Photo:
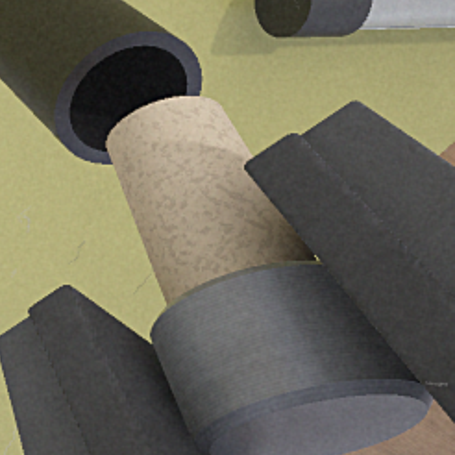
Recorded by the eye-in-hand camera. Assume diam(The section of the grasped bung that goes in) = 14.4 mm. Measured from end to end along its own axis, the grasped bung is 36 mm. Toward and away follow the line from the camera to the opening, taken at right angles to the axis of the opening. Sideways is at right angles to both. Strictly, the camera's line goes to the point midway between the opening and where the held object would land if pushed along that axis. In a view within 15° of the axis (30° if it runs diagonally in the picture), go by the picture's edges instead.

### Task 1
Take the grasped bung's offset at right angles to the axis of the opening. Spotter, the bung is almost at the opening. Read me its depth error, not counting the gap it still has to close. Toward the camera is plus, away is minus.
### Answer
+1.1 mm
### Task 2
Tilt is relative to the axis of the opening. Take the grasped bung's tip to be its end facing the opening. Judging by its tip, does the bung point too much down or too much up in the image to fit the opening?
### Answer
up
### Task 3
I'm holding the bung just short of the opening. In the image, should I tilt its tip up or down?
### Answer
Down
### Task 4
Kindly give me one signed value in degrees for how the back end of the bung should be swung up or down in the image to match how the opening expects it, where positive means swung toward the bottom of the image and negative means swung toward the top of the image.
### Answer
-19.3°
